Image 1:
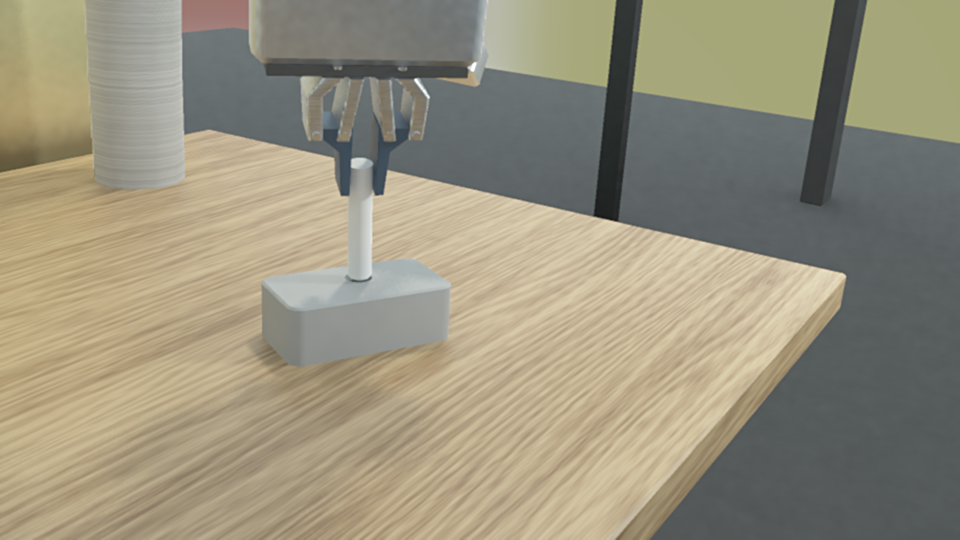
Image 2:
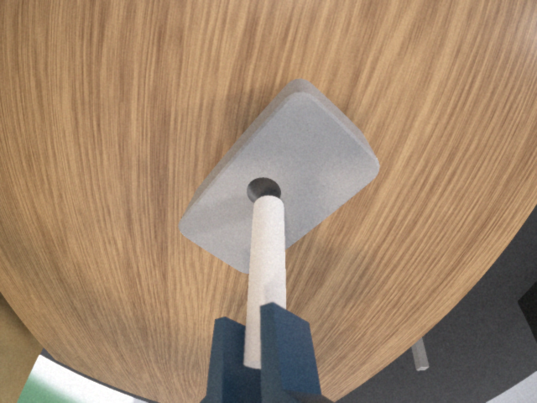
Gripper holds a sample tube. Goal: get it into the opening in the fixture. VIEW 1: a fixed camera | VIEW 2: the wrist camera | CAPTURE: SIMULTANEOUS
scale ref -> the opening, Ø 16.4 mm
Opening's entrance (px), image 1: [358, 277]
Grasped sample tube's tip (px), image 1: [359, 274]
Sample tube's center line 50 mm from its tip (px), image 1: [359, 199]
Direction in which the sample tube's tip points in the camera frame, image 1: [-0.07, 0.85, 0.52]
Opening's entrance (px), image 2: [263, 192]
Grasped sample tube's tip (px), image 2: [268, 205]
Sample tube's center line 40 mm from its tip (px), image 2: [267, 280]
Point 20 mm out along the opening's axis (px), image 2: [258, 218]
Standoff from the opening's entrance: 3.7 mm
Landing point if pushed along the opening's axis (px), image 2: [269, 200]
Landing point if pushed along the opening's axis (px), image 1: [359, 280]
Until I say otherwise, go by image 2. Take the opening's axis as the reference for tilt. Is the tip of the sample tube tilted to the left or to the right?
The tip is tilted to the left.
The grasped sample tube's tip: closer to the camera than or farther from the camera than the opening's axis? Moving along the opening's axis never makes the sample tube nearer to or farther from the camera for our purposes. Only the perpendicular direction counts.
Farther
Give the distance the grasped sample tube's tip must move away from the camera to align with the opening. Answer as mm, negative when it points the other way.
-4.1
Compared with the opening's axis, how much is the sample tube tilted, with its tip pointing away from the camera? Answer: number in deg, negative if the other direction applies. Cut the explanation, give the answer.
-10
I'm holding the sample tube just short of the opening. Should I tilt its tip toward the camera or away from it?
Away from the camera.
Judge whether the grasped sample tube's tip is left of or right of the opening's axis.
Right
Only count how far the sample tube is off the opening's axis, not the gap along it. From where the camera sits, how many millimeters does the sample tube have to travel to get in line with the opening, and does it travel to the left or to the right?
3.3 mm, to the left
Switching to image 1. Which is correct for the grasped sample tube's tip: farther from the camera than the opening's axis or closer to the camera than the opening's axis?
Closer
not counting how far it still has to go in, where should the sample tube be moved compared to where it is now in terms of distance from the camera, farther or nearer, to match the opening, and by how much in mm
farther, 5.3 mm
